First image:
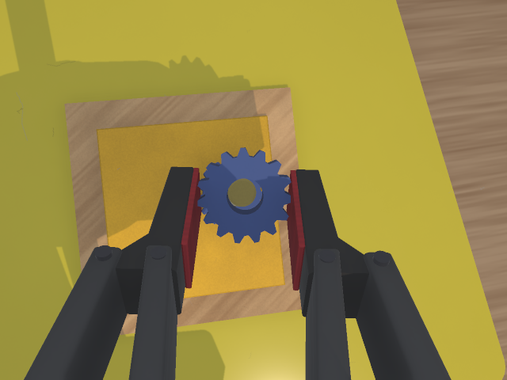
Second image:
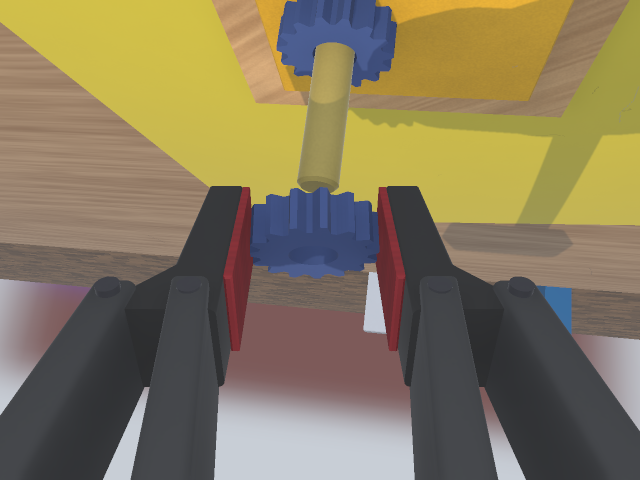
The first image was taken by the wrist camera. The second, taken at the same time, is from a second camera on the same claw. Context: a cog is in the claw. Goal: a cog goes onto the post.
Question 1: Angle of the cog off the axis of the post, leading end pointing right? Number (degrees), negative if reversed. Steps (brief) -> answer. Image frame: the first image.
Leading end at [245, 192]
10 mm back along its center line: [245, 196]
If it were straight, that would be at [248, 192]
The difference has a component of 3.6 px left
At about 2.85 px/mm, that's 3.6 / 2.85 = 1.3 mm
Its back end leans asin(1.3 / 10) = 7° that way, so its leading end points right
So: 7
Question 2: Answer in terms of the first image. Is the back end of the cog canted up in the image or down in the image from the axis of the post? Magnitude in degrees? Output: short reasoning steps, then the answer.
Leading end at [245, 192]
10 mm back along its center line: [245, 196]
If it were straight, that would be at [248, 192]
The difference has a component of 3.9 px down in the image
At about 2.87 px/mm, that's 3.9 / 2.87 = 1.4 mm
Its back end leans asin(1.4 / 10) = 8° that way, so its leading end points up in the image
So: 8° down
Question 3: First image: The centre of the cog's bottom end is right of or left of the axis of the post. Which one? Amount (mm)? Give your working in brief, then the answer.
Leading end at [245, 192], post at [242, 192]
Gap along the axis ≈ 8.8 mm
Pushed straight on, it lands at [242, 193]
Its miss has a component of 0.0 px left
Scale that way ≈ 2.55 px/mm
Offset = 0.0 / 2.55 = 0.0 mm
So: 0.0 mm
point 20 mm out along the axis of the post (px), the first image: [249, 191]
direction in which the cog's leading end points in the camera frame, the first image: [-0.01, -0.11, 0.99]
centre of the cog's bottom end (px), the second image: [313, 218]
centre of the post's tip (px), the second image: [317, 187]
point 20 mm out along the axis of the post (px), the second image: [307, 260]
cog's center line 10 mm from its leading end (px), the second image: [313, 253]
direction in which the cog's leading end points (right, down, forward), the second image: [0.00, -0.91, 0.41]
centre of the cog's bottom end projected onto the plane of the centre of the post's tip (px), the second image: [317, 187]
